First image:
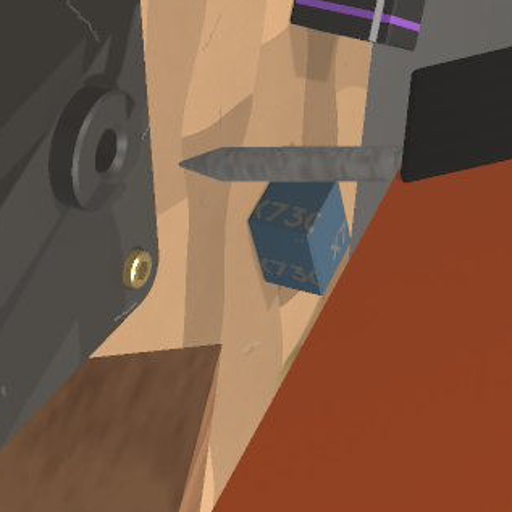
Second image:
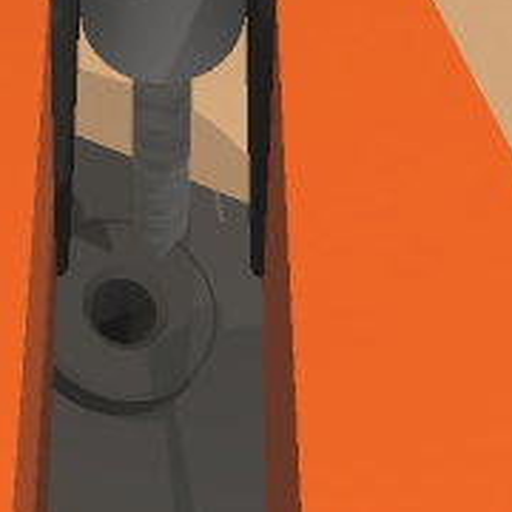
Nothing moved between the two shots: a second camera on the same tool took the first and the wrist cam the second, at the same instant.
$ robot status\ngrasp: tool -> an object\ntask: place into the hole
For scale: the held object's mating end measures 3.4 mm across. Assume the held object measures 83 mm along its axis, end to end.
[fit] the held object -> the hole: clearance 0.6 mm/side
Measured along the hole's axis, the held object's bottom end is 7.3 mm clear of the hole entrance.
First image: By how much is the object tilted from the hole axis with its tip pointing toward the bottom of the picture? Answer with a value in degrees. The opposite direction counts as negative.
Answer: 11

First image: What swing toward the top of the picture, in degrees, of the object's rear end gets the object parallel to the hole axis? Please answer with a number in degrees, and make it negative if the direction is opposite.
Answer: -11

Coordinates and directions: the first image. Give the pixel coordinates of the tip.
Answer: [180, 164]

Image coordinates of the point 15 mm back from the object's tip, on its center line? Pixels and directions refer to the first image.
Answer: [309, 164]

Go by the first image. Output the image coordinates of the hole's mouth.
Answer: [111, 152]

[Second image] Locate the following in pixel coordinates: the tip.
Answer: [160, 254]

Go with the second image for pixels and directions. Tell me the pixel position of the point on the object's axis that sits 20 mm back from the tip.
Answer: [161, 105]

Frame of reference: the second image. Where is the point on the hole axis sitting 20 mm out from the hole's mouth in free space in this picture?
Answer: [219, 181]

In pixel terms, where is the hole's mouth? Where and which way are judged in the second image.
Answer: [126, 306]

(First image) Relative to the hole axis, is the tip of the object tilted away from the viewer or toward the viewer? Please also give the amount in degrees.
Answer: 12 deg away

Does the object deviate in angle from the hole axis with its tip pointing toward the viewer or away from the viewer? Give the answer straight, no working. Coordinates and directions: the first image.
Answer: Away

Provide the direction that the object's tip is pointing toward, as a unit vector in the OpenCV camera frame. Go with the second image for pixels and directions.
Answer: [-0.03, 0.50, 0.86]

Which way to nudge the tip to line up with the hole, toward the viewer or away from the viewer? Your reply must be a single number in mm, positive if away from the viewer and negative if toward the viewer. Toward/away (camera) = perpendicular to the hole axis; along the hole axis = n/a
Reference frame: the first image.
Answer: -0.5

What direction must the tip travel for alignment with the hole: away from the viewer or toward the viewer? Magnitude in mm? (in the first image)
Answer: 0.5 mm toward

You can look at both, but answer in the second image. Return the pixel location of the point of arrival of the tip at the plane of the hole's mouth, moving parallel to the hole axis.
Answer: [128, 297]

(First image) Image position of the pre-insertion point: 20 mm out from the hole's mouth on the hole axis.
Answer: [294, 196]

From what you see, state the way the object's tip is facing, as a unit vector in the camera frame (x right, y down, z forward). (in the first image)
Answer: [-0.92, -0.01, 0.39]

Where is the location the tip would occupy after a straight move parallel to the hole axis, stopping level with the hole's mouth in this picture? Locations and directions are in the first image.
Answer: [114, 148]

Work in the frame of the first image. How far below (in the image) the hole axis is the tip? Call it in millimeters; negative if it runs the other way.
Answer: -0.4
